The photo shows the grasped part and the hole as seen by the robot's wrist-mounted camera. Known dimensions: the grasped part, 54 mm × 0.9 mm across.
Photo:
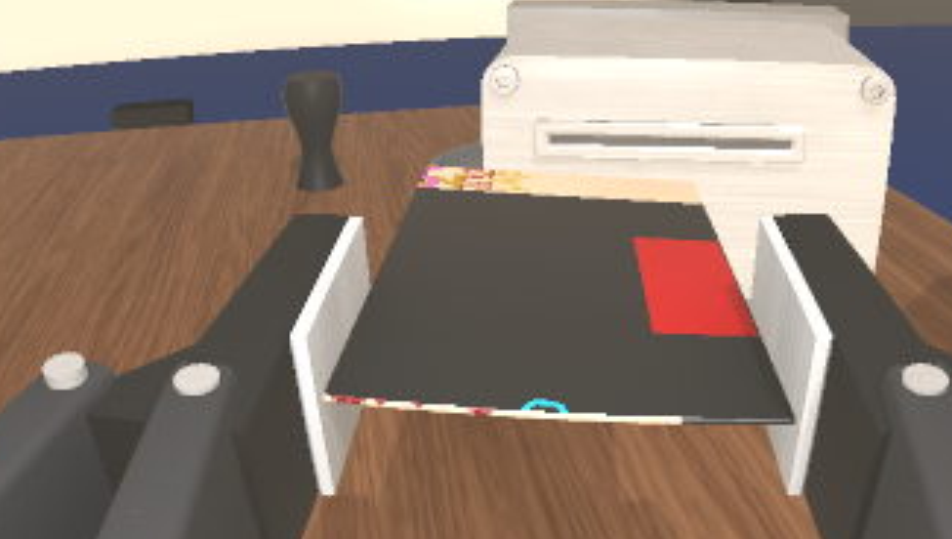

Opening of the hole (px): [671, 143]
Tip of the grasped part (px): [560, 175]
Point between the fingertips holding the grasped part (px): [561, 290]
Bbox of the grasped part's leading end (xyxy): [434, 165, 686, 185]
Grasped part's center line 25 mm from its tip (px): [560, 220]
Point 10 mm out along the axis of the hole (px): [672, 156]
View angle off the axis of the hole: 17 degrees
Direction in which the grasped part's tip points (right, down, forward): [0.00, -0.28, 0.96]
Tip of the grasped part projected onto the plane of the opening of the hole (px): [568, 142]

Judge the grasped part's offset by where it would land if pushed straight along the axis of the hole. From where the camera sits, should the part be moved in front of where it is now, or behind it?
in front

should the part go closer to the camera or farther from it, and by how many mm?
closer to the camera, 1.2 mm

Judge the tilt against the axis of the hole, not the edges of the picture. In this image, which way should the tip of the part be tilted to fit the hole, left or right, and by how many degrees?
Right, 5 degrees

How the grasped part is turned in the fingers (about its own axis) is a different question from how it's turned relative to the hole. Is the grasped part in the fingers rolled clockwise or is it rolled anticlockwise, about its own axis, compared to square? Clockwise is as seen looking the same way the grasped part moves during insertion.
Clockwise

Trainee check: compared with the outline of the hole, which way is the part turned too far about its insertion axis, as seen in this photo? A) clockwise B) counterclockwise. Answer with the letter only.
A

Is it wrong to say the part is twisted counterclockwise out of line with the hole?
Yes

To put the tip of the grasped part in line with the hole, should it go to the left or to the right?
Right

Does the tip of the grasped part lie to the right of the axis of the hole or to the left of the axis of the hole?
Left
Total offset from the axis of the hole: 23.2 mm
